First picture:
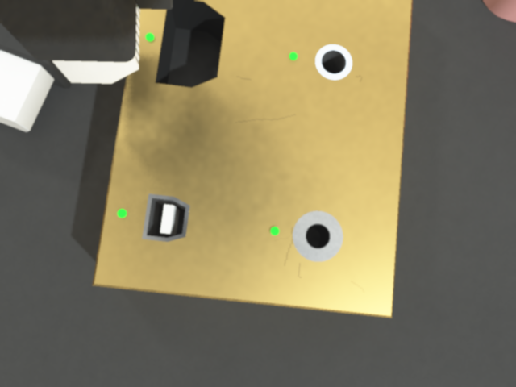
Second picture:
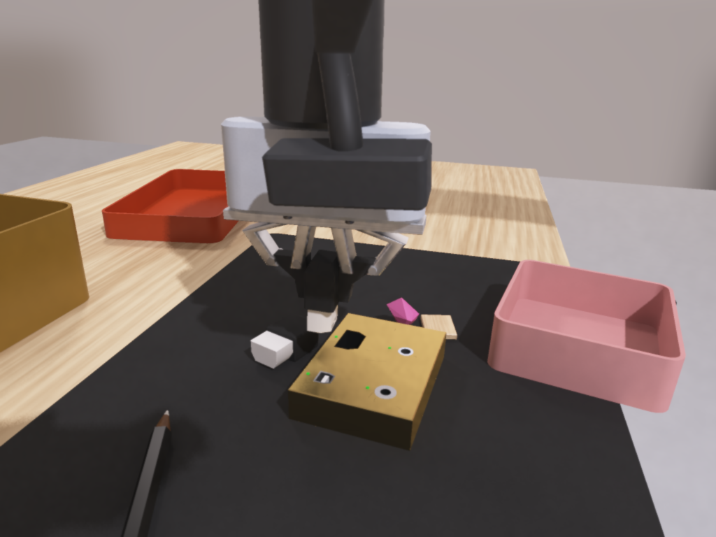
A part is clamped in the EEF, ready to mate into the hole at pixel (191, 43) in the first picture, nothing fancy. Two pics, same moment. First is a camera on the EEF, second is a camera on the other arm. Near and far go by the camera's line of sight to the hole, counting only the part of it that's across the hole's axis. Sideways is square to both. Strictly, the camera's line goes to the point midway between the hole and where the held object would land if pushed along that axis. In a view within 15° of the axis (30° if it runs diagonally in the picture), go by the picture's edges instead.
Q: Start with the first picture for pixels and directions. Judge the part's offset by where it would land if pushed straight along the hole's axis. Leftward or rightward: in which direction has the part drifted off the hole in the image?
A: Leftward
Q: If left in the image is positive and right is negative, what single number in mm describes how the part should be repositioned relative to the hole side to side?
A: -17.1 mm
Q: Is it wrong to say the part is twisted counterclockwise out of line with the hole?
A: No
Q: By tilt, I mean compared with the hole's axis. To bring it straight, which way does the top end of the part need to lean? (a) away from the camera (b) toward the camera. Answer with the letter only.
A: a
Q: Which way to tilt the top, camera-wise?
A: Away from the camera.
